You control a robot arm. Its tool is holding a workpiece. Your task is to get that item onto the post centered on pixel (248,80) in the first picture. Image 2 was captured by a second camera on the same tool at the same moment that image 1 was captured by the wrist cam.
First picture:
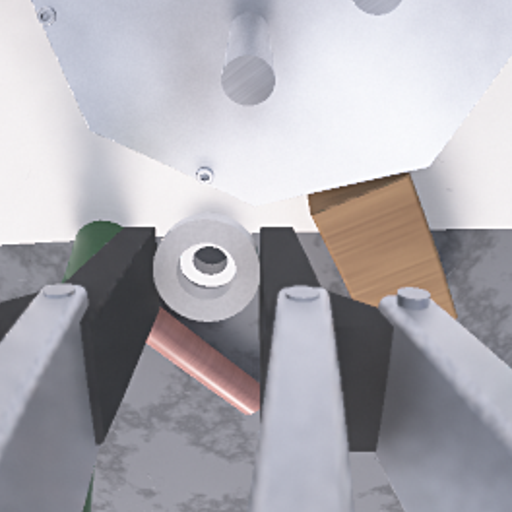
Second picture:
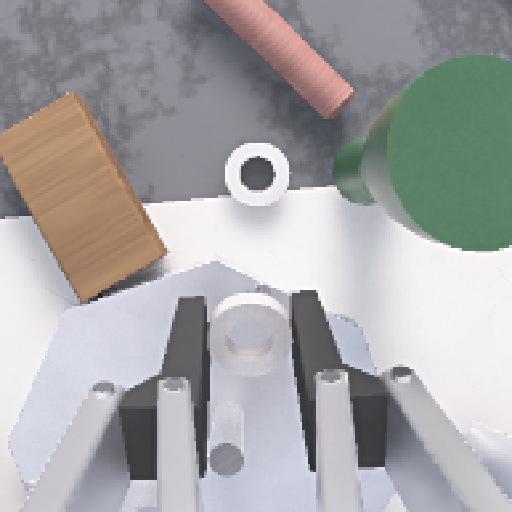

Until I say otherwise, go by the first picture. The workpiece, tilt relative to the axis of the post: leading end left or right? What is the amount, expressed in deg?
Right, 2°

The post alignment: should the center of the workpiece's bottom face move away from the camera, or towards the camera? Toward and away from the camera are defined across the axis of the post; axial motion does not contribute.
Towards

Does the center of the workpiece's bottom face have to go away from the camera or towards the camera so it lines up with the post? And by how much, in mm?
Towards, 41 mm

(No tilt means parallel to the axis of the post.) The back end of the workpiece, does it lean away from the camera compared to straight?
No

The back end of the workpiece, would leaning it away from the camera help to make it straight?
Yes

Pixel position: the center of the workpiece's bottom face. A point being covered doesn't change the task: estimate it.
(208, 262)

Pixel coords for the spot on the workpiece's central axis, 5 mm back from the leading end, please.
(206, 269)

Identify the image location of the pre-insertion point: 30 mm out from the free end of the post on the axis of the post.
(246, 142)

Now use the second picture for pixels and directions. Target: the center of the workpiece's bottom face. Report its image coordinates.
(249, 328)

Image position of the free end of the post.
(226, 460)

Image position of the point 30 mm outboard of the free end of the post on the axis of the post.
(224, 499)

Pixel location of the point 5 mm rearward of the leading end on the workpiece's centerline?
(250, 337)

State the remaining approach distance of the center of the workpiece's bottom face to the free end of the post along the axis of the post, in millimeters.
5 mm

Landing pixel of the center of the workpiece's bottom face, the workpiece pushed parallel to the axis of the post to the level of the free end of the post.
(249, 325)

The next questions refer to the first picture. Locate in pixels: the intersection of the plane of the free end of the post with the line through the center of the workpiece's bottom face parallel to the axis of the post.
(210, 250)

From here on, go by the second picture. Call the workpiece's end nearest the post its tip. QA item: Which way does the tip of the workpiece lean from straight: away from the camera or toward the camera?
The tip leans 18° toward the camera.

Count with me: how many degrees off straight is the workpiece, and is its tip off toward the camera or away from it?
18 degrees, toward the camera.

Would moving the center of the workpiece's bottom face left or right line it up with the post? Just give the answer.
Left

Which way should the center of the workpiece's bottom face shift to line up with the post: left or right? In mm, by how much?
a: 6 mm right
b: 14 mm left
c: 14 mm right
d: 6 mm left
d
